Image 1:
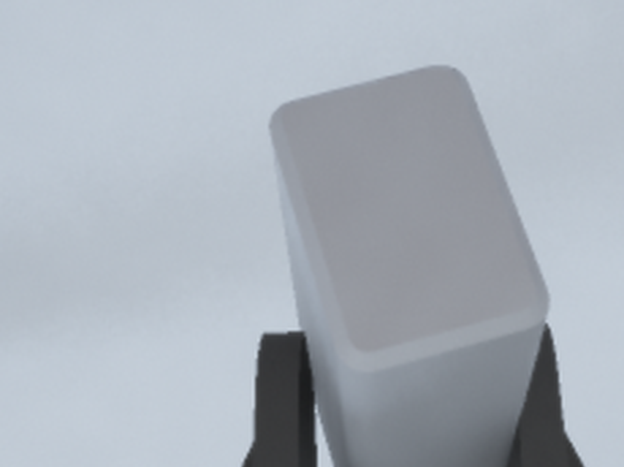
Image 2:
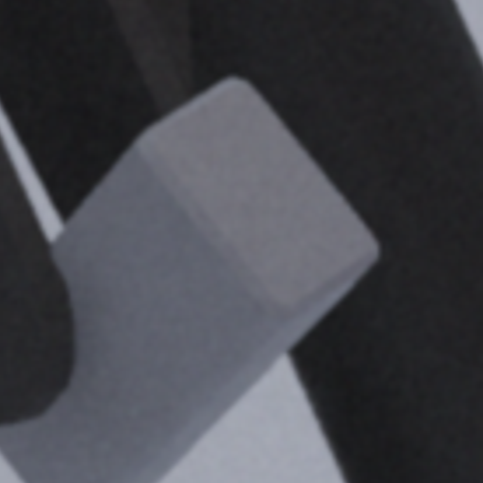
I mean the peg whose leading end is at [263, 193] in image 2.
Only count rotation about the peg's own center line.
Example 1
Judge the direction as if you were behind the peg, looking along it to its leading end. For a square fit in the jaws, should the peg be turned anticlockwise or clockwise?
anticlockwise
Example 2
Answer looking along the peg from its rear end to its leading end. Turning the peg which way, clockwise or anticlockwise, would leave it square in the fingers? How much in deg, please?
anticlockwise, 15°
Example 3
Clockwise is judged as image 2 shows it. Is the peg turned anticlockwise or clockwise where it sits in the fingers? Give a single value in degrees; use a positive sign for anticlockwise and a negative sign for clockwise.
15
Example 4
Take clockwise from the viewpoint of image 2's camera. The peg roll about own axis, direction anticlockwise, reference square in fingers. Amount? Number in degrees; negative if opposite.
15
